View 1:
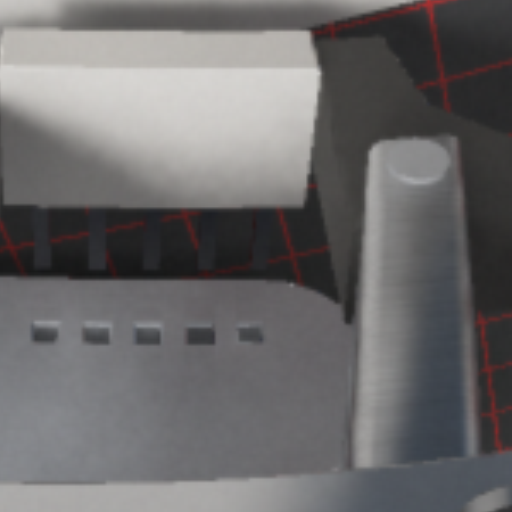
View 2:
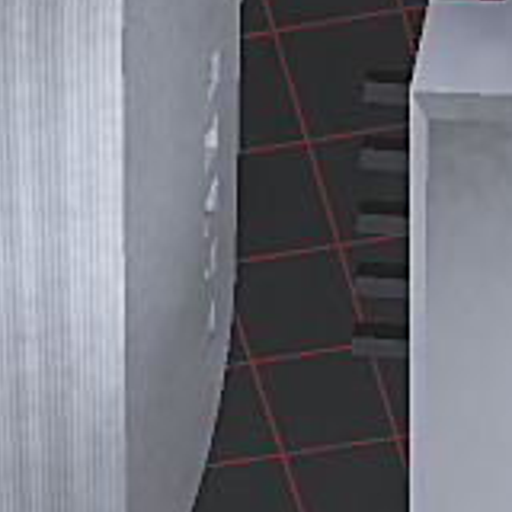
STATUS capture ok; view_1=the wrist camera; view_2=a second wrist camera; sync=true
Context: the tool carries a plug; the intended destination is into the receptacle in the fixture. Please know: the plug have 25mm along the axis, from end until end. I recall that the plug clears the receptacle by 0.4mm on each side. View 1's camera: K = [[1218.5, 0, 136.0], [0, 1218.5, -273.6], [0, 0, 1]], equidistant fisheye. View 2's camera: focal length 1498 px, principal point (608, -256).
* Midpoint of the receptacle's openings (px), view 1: (148, 333)
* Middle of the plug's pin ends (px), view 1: (151, 264)
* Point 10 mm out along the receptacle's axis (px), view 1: (151, 265)
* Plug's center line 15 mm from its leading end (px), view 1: (155, 145)
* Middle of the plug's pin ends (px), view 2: (359, 215)
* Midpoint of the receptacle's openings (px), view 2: (211, 206)
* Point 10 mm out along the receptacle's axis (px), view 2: (361, 218)
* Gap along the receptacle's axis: 9.8 mm
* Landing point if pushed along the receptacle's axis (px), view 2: (212, 203)
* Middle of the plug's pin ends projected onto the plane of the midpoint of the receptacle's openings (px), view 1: (148, 331)
